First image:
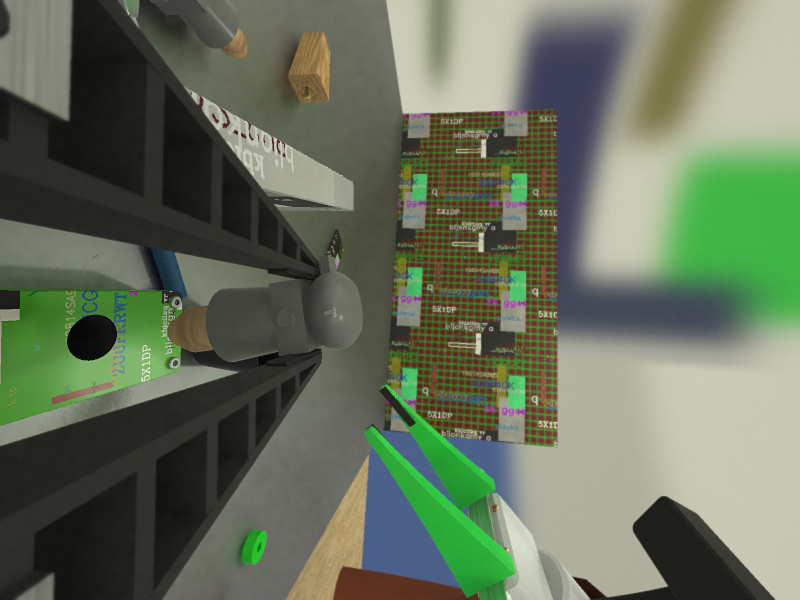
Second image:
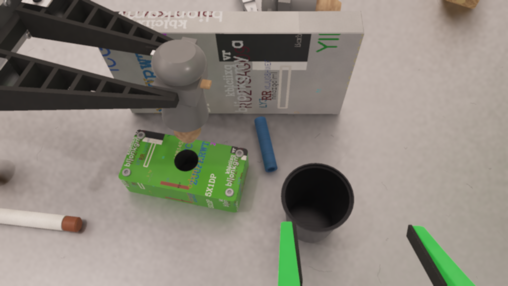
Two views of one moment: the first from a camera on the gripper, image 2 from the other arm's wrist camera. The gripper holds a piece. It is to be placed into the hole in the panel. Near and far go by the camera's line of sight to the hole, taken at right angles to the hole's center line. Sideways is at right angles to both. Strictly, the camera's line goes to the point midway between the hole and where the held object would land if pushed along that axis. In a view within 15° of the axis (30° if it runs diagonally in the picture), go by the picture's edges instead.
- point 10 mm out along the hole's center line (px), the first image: (116, 339)
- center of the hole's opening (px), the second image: (186, 160)
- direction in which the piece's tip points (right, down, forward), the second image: [-0.05, 0.61, 0.79]
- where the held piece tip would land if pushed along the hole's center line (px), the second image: (195, 157)
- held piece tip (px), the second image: (188, 137)
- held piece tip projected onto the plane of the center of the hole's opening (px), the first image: (109, 327)
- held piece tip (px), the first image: (178, 332)
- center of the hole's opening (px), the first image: (93, 337)
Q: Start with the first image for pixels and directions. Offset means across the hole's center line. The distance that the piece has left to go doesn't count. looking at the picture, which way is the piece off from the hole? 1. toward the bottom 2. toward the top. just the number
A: 2
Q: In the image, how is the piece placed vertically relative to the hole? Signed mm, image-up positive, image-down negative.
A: +4.1 mm
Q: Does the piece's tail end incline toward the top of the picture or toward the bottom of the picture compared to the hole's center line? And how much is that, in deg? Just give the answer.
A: up, 10°
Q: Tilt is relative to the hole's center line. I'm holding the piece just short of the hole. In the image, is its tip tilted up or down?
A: Down
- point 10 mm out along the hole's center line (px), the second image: (184, 154)
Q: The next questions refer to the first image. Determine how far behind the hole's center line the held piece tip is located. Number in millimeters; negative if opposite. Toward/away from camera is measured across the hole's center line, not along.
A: +5.0
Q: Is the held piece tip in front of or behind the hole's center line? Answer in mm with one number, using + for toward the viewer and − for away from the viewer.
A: -5.0
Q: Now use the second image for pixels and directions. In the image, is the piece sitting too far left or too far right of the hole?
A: Right
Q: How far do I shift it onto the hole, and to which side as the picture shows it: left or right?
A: 6.5 mm to the left
